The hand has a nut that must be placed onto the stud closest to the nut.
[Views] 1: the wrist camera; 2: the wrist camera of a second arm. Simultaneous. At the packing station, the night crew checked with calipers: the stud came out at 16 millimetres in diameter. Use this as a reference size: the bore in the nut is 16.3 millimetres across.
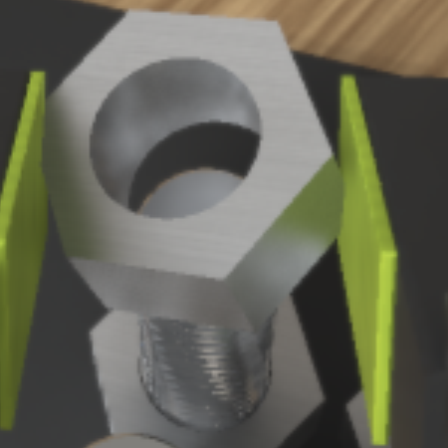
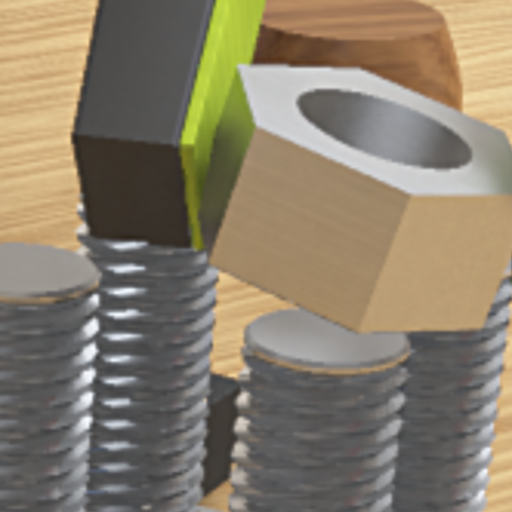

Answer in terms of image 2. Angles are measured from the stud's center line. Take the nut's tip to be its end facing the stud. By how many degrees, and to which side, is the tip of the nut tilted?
14° to the left
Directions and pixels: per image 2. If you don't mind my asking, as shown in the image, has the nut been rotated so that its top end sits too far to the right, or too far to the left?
Its top end sits 14° too far to the right.
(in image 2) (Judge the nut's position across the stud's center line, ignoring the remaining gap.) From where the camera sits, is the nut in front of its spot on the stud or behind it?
in front
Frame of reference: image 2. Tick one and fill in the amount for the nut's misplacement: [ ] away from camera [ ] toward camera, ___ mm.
Toward camera, 1.3 mm
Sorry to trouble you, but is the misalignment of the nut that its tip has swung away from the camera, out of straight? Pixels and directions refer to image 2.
Yes
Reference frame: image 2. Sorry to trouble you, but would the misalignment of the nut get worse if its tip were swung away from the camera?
Yes
